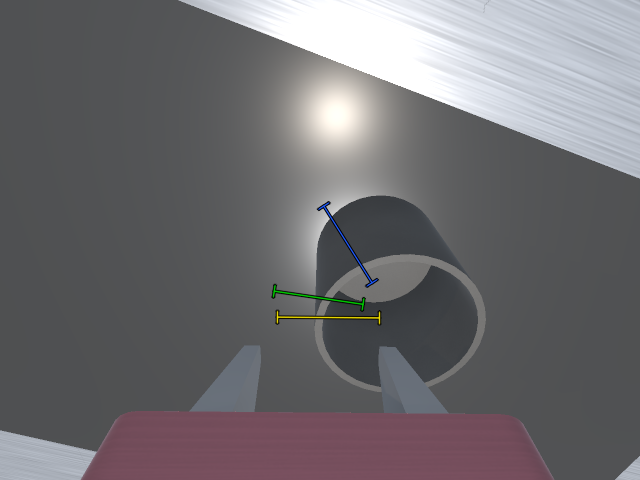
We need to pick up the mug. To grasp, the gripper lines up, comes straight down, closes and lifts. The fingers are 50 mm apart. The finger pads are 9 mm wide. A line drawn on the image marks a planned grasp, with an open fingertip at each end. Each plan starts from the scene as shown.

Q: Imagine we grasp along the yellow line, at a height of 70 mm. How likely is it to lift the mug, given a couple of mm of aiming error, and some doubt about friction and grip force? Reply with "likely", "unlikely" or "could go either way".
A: likely

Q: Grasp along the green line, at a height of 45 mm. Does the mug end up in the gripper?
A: Yes
